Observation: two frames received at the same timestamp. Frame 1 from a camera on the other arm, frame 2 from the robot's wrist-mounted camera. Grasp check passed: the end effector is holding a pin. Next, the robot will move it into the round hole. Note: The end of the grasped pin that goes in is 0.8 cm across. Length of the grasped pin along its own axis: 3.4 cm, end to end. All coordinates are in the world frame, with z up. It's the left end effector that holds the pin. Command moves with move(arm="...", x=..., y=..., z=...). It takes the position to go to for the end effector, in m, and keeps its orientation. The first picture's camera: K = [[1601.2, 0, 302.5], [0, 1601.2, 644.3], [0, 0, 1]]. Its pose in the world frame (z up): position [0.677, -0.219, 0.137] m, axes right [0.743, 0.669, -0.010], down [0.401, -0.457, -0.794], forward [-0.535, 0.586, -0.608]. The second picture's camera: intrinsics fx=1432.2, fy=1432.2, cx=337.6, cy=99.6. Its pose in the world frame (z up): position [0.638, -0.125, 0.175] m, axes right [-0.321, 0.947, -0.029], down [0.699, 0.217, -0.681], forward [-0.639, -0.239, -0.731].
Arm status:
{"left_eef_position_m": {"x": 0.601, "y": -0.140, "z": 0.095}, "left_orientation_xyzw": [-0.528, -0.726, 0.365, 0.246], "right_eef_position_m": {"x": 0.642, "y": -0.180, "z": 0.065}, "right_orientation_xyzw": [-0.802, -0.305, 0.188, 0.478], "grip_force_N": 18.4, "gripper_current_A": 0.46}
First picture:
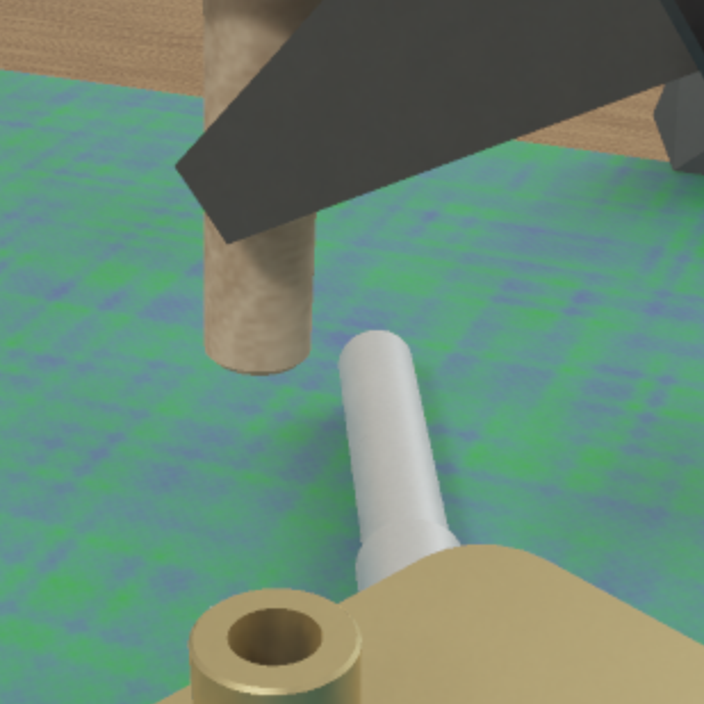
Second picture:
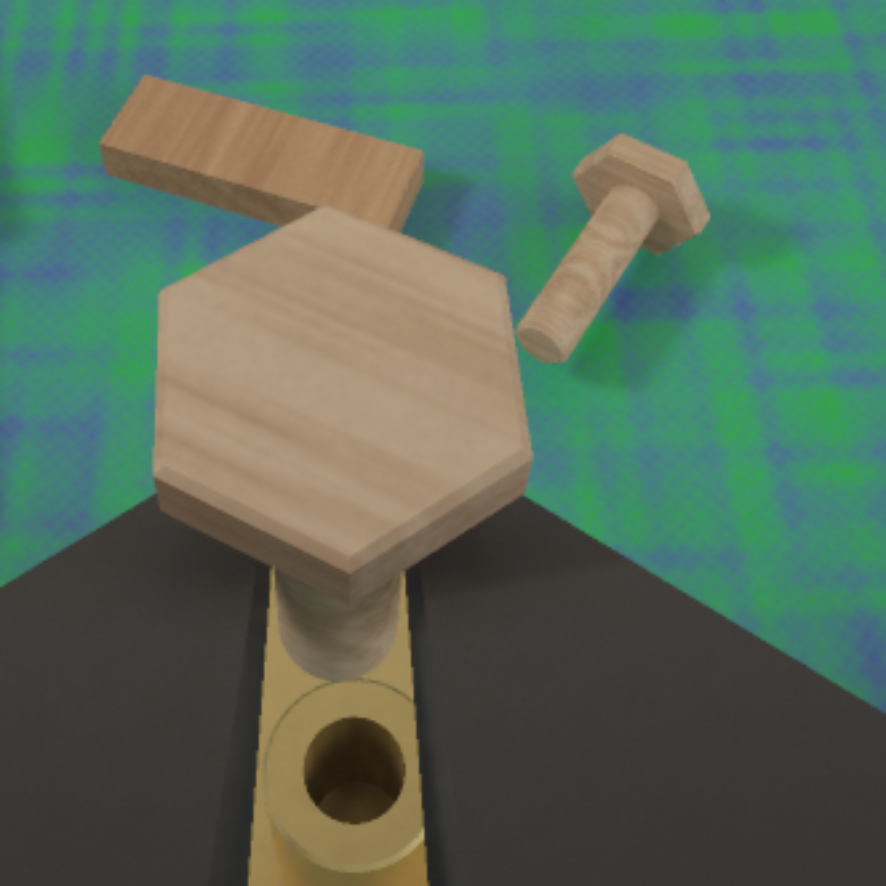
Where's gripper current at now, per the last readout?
0.46 A
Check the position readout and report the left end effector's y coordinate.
-0.140 m
